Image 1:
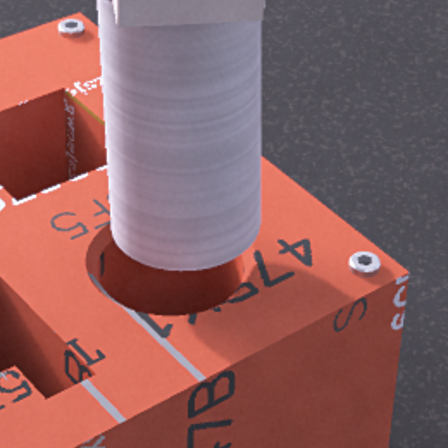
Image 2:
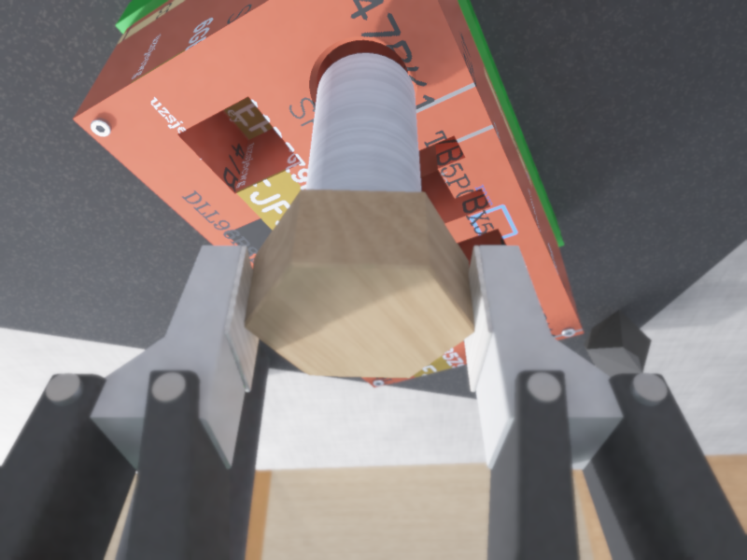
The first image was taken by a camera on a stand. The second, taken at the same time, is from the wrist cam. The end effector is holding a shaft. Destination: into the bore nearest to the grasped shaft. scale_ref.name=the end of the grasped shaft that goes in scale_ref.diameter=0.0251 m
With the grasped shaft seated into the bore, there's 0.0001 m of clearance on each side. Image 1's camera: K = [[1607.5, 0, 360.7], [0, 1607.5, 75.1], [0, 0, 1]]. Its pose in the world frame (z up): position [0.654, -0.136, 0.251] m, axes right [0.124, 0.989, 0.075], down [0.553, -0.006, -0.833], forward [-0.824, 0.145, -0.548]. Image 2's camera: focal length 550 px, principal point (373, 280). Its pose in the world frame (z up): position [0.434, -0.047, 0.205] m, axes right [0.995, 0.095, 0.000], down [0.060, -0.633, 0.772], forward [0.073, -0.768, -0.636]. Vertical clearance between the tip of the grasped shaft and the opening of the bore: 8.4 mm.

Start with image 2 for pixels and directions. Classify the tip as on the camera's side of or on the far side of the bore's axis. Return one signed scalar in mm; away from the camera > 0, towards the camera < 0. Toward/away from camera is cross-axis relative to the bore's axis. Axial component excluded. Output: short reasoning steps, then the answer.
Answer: Image 2: tip at (366, 98), bore at (363, 88)
Image 1: tip at (186, 222), bore at (171, 258)
Let g be the gap along the axis, d the offset away from image 2's camera, and s the offset to the right in image 2
s ≈ 0.8 mm
In image 2 it looks 2.4 mm out along the axis: 0.52 g + 0.85 d = 2.4
In image 1 it looks 6.0 mm out along the axis: 0.77 g - 0.07 d - 0.64 s = 6.0
Solving: g = 8.3 mm, d = -2.2 mm
Answer: -2.2

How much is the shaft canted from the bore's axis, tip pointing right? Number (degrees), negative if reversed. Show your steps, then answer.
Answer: Tip at (366, 98)
50 mm back along its center line: (362, 245)
If it were straight, that would be at (364, 239)
The difference has a component of 1.8 px left
At about 4.99 px/mm, that's 1.8 / 4.99 = 0.4 mm
Its rear end leans asin(0.4 / 50) = 0° that way
Answer: 0

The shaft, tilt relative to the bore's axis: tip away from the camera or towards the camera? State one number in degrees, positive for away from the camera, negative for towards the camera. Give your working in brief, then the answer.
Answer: If it were straight, the shaft would be seen about 32° from end-on
It's seen about 34° from end-on
Its rear end leans 34 - 32 = 2° away from the camera, so its tip points towards the camera
Answer: -2

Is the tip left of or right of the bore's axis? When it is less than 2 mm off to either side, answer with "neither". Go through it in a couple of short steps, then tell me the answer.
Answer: Tip at (366, 98), bore at (363, 88)
Gap along the axis ≈ 8.4 mm
Pushed straight in, it lands at (366, 81)
Its miss has a component of 3.2 px right
Scale that way ≈ 3.73 px/mm
Offset = 3.2 / 3.73 = 0.9 mm
Answer: neither
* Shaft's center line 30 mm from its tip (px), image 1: (181, 74)
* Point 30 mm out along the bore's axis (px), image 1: (173, 115)
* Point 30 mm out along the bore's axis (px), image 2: (361, 159)
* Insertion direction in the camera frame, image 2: [0.00, -0.77, 0.64]
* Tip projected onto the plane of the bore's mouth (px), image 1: (185, 260)

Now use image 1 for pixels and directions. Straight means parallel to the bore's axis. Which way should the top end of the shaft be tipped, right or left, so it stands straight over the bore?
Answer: It should be tipped right.

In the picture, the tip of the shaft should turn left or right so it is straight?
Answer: left

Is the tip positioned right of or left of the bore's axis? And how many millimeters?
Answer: Right, 2.4 mm
